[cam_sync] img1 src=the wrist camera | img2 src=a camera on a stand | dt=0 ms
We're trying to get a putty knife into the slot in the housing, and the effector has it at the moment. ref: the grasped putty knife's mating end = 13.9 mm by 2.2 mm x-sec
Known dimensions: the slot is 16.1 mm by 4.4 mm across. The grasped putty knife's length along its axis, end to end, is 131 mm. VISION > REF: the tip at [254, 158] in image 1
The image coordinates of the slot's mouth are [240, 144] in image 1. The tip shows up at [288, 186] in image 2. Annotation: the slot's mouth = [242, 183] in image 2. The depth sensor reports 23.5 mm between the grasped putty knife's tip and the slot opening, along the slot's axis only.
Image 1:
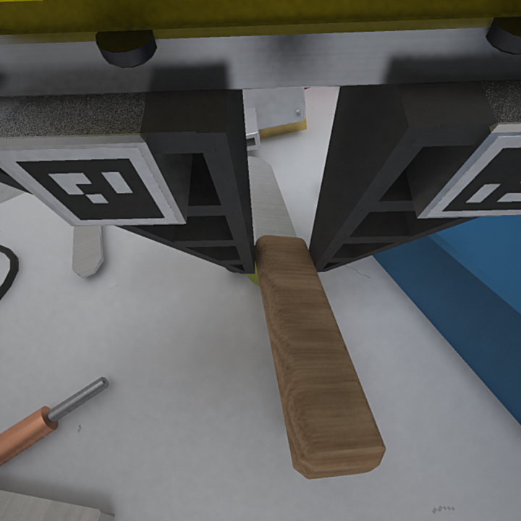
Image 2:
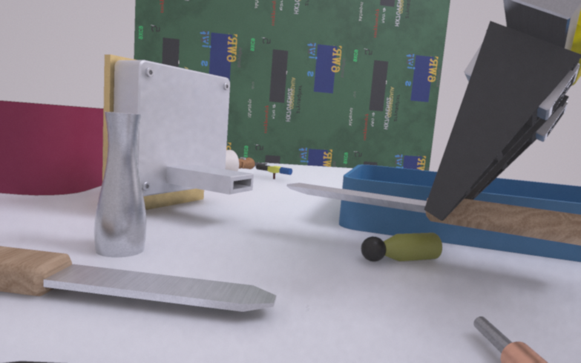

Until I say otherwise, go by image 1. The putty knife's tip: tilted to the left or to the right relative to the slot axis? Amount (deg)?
5 deg left
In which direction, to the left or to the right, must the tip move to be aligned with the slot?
left
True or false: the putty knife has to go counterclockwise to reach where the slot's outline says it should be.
True.
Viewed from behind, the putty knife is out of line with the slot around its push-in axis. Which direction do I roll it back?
Counterclockwise
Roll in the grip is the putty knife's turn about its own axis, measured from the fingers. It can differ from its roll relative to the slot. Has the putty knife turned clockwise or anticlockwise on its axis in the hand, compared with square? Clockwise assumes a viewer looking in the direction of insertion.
clockwise
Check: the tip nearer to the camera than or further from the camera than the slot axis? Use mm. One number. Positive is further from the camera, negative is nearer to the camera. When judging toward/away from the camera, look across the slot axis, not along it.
-2
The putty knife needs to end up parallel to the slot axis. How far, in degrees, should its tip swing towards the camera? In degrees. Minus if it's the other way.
1
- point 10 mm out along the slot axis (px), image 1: [240, 151]
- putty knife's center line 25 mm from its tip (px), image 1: [261, 182]
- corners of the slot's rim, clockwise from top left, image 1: [225, 143], [254, 137], [255, 145], [227, 150]
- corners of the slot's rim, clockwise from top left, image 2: [233, 181], [251, 178], [250, 186], [233, 189]
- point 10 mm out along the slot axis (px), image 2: [258, 186]
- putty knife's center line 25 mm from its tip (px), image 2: [335, 193]
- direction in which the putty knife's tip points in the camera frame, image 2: [-0.91, -0.13, 0.38]
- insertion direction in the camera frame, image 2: [-0.88, -0.13, 0.46]
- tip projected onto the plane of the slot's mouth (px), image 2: [250, 180]
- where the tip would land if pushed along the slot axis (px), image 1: [252, 139]
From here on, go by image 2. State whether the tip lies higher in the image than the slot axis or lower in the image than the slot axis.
higher
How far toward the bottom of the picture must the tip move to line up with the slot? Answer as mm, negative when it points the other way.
2
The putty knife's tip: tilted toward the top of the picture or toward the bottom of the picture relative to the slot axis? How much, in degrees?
1 deg down
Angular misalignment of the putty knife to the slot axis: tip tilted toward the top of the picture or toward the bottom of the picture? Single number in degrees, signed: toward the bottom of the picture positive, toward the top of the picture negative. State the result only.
1
